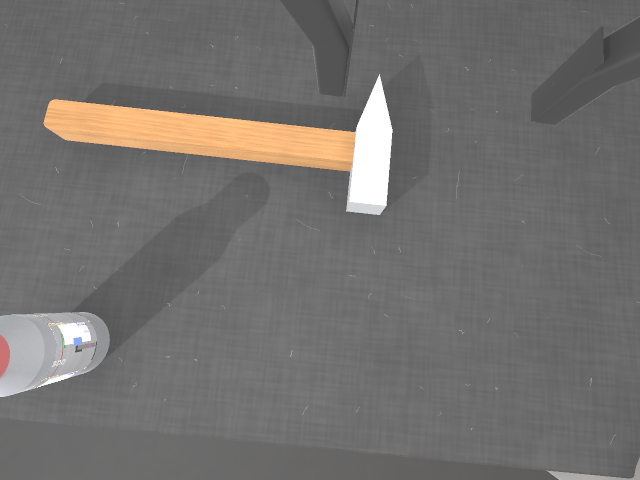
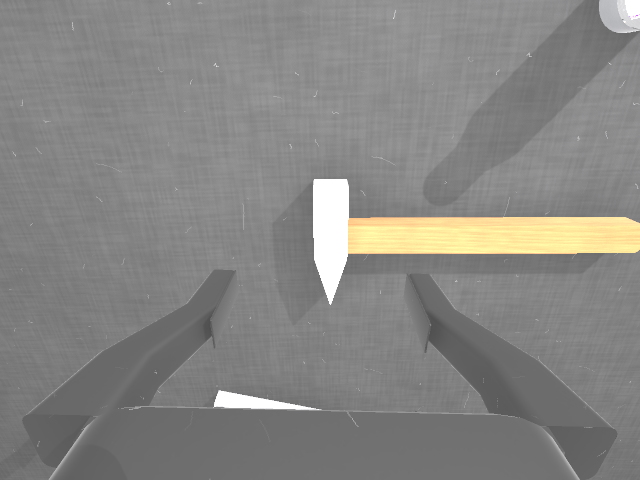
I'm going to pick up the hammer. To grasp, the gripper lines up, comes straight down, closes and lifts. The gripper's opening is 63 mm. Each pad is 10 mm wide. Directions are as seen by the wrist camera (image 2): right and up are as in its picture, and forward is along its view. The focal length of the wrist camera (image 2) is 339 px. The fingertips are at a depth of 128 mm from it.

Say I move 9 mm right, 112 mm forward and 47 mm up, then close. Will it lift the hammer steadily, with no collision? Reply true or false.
false

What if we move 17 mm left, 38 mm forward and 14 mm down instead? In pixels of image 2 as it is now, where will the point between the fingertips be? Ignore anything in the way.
(286, 303)

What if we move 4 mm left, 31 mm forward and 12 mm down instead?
(311, 300)
